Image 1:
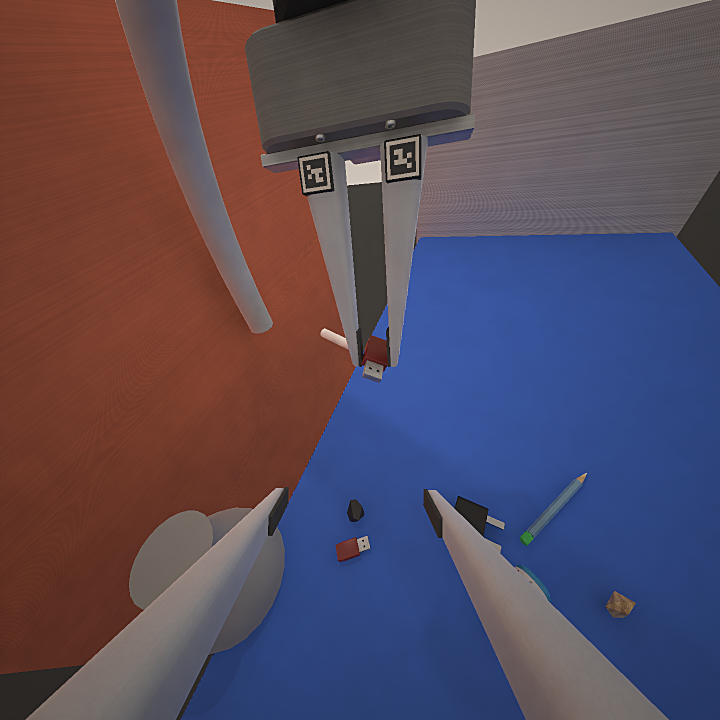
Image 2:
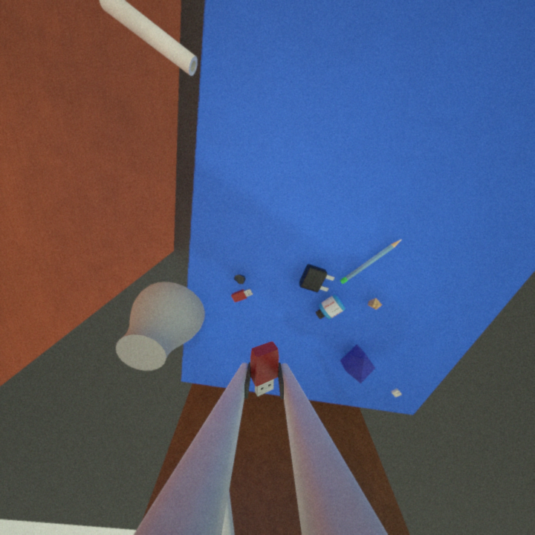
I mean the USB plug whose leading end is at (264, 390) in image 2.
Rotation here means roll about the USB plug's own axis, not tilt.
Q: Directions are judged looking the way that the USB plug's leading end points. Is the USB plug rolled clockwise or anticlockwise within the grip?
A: anticlockwise
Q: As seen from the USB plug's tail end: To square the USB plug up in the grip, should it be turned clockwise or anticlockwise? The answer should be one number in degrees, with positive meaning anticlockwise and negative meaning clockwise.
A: -27
